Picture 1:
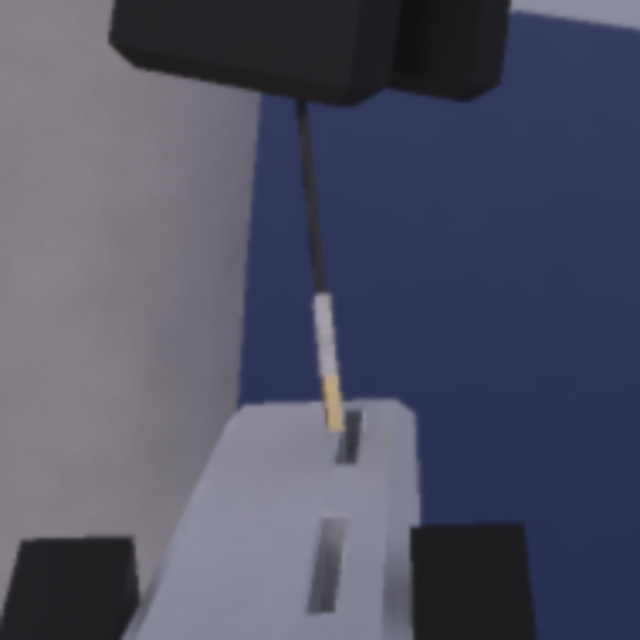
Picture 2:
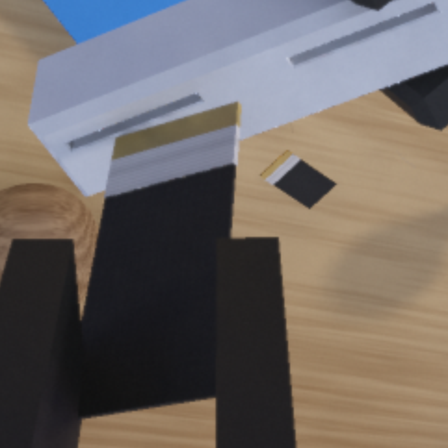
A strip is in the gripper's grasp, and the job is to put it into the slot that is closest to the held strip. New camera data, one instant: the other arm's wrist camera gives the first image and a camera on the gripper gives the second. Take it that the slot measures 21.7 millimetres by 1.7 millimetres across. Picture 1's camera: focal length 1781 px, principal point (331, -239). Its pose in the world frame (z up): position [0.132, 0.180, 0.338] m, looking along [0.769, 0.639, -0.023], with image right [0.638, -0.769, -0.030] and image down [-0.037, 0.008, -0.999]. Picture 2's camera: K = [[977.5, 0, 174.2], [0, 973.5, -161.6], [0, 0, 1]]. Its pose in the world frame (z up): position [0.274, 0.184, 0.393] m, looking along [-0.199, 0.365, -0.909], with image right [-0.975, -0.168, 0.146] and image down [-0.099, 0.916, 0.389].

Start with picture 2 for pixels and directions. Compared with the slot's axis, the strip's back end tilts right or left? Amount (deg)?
7° left
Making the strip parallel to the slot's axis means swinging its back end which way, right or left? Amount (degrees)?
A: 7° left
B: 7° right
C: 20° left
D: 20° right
B
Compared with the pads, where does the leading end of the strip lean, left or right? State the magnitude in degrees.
5° right
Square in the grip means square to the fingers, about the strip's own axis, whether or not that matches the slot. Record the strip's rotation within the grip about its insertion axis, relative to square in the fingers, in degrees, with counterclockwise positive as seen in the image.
+29°
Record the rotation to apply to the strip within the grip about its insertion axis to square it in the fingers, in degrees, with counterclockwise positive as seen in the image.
-29°
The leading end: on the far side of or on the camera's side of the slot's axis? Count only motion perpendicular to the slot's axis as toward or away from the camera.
camera's side
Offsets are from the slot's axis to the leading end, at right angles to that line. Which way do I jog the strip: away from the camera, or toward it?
away
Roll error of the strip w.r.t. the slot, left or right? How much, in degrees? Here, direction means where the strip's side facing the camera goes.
5° left
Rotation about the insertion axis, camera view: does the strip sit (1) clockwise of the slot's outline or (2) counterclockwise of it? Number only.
2
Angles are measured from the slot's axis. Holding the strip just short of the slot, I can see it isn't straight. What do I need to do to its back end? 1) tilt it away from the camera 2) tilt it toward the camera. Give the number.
2
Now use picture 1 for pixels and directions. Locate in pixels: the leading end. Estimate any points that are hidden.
(333, 426)
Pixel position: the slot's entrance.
(349, 433)
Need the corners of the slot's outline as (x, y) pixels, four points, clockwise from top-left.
(344, 406), (363, 406), (354, 463), (333, 464)
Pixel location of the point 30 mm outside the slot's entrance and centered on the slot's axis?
(333, 74)
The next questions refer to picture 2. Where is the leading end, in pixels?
(176, 121)
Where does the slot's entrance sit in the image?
(133, 123)
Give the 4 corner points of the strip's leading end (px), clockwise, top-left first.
(115, 137), (238, 100), (241, 105), (119, 141)
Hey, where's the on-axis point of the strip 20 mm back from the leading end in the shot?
(159, 250)
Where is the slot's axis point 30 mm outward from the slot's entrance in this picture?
(125, 306)
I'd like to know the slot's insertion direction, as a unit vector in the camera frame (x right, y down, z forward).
[0.00, -0.48, 0.88]
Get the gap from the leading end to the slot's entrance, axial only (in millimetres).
2.0
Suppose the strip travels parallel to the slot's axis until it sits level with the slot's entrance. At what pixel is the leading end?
(176, 111)
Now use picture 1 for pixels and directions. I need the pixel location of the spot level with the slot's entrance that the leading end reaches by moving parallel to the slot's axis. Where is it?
(335, 452)
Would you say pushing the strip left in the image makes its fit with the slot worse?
Yes
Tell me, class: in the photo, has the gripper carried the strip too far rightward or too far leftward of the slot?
It has carried it too far leftward.
